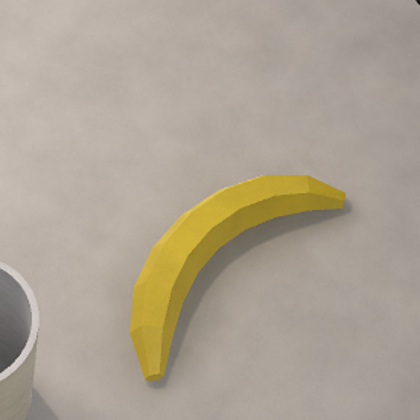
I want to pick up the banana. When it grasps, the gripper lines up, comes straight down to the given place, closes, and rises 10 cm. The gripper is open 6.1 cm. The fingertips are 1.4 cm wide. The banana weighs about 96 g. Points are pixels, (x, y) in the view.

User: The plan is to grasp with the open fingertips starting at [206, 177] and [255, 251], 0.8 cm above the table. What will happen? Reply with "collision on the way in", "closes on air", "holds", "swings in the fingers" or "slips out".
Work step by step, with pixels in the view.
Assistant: Way in: clear.
The fingers overlap it by 2.0 cm from their tips.
Width at the pads: 3.3 cm
Once gripped, the pads press on it about 5° from head-on.
Weight: about 96 g
Center of mass: [212, 243], 2.6 cm horizontally from the middle of where it's gripped
The pads can hold that.
Answer: holds
